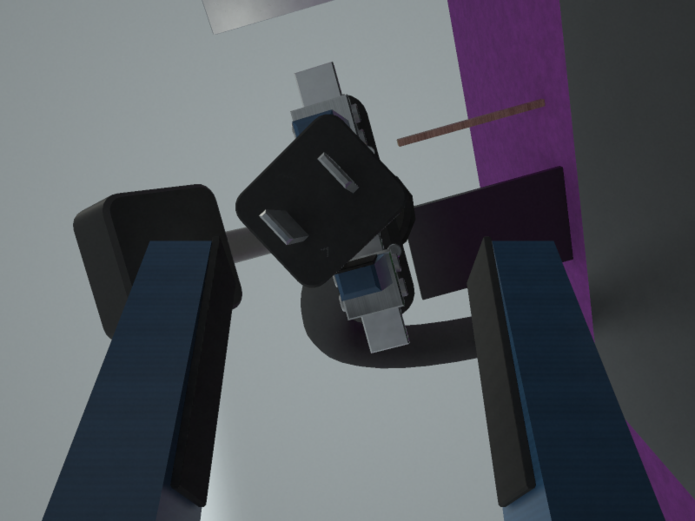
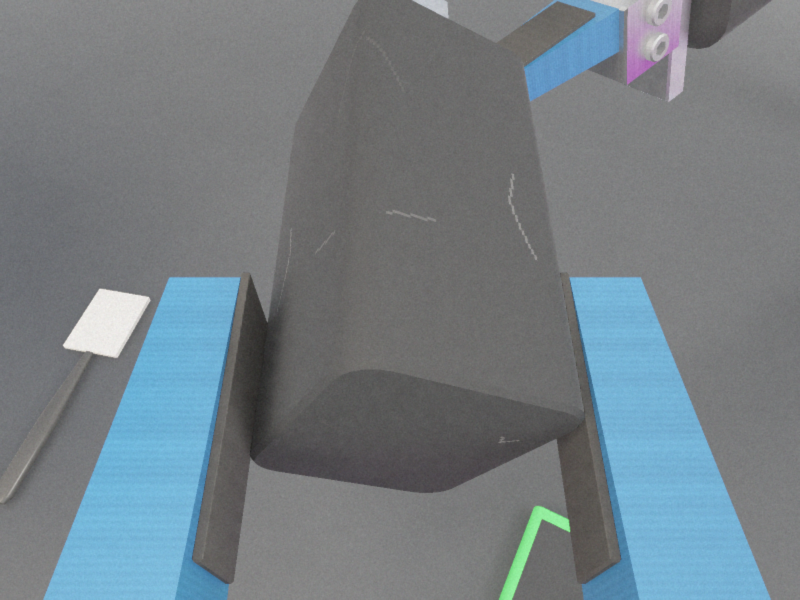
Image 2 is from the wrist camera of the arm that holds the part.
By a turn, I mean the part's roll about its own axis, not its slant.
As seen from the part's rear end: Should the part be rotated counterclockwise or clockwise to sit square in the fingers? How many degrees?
counterclockwise, 28.0°

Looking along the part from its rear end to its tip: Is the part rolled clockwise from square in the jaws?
yes

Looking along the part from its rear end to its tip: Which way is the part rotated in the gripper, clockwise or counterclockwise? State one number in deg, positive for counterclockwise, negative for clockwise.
-28.0
